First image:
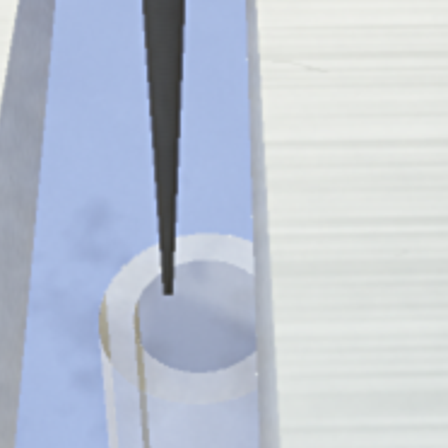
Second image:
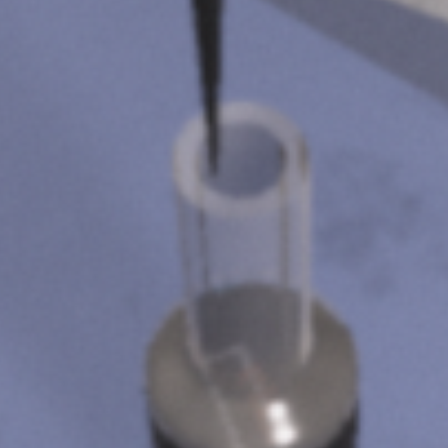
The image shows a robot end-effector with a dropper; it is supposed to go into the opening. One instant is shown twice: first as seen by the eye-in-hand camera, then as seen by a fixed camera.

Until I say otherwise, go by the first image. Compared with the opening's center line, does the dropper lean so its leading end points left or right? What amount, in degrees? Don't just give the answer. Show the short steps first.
Leading end at [168, 291]
30 mm back along its center line: [164, 46]
If it were straight, that would be at [152, 47]
The difference has a component of 11.8 px right
At about 11.09 px/mm, that's 11.8 / 11.09 = 1.1 mm
Its tail end leans asin(1.1 / 30) = 2° that way, so its leading end points left
Answer: left, 2 degrees
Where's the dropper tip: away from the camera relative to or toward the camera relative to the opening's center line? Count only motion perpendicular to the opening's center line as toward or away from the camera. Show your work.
The first image: leading end at [168, 291], opening at [202, 314]
The second image: leading end at [214, 171], opening at [240, 159]
Let g be the gap along the axis, d the offset away from the first image's camera, and s the offset to the right in the first image
s ≈ -3.2 mm
In the first image it looks 2.3 mm out along the axis: 0.67 g + 0.74 d + 0.01 s = 2.3
In the second image it looks -3.9 mm across the axis (right is positive): -0.93 d + 0.37 s = -3.9
Solving: g = 0.3 mm, d = 2.9 mm
Answer: away
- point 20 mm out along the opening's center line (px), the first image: [194, 154]
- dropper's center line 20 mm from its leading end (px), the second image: [210, 88]
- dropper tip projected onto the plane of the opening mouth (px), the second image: [214, 172]
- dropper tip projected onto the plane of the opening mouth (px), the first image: [168, 292]
